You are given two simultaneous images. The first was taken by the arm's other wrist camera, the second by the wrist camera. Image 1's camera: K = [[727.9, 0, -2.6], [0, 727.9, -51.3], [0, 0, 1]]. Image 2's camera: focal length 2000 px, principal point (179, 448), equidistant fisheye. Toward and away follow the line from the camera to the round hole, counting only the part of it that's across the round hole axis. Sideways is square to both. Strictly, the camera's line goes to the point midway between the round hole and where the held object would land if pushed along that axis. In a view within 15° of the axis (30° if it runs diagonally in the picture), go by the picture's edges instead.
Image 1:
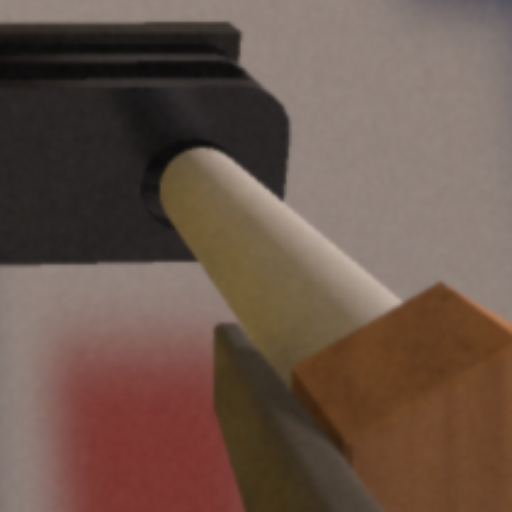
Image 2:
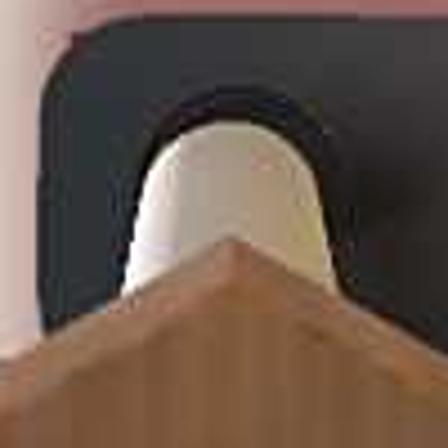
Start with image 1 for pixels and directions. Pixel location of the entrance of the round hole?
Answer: (190, 186)

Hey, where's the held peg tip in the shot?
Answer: (200, 188)

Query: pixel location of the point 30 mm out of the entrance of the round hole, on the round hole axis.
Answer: (237, 261)

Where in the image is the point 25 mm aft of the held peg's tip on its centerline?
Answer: (233, 226)

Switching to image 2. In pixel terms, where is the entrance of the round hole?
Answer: (238, 189)

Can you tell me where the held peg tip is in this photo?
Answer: (230, 205)

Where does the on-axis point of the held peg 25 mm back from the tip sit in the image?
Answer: (230, 257)

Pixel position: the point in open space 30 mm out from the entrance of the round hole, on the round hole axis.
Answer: (221, 186)

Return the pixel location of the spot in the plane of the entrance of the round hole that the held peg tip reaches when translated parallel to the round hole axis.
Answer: (232, 205)

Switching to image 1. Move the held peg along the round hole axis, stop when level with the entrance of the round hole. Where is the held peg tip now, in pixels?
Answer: (194, 178)

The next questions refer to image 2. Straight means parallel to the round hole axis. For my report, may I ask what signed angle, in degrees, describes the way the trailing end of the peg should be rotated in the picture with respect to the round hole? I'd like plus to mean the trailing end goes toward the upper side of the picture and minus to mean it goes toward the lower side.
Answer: +12°

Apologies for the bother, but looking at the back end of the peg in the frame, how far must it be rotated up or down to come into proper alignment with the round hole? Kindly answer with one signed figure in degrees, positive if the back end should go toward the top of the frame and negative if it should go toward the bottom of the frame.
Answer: +12°

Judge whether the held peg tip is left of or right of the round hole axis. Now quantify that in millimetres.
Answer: Left, 0.7 mm

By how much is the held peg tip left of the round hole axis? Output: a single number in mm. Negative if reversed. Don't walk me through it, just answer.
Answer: +0.7

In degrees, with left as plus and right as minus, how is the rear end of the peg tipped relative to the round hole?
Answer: -3°

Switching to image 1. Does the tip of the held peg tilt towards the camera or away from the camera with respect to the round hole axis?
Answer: Away

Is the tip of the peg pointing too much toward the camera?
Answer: No
